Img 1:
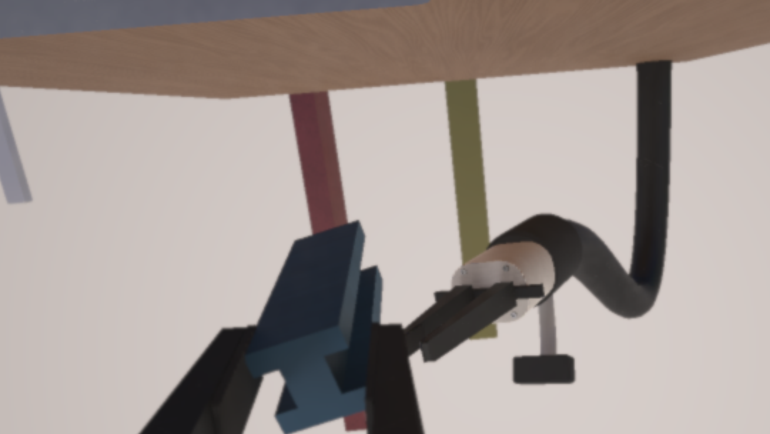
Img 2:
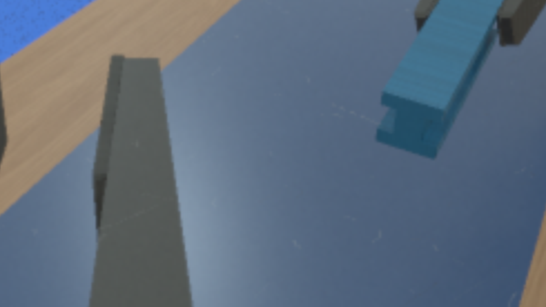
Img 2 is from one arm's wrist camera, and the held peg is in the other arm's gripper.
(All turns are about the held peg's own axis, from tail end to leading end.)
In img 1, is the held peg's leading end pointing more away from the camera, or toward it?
Away

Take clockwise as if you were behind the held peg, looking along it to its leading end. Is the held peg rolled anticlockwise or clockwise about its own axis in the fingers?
Anticlockwise
